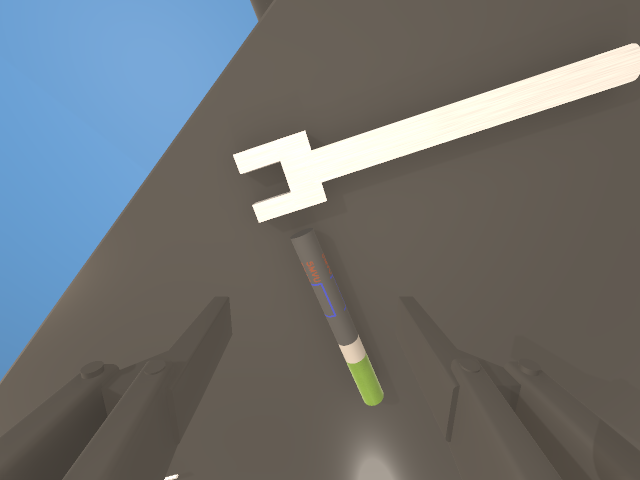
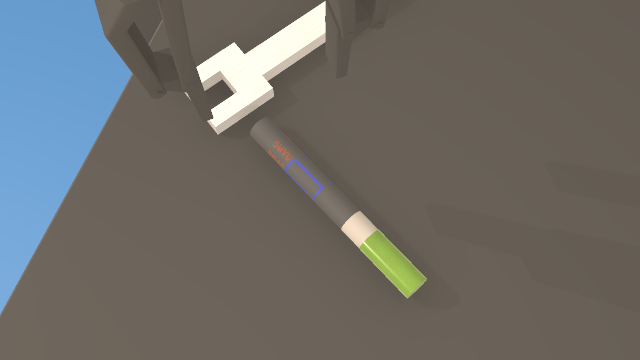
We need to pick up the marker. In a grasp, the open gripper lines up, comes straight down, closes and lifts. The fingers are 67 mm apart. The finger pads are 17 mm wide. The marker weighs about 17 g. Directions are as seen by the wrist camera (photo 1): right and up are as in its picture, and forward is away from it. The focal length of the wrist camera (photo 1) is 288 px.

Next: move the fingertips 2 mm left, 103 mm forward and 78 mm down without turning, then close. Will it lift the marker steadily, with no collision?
No

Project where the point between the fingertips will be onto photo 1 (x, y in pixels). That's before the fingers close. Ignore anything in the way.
(314, 382)

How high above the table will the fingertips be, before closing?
6 mm
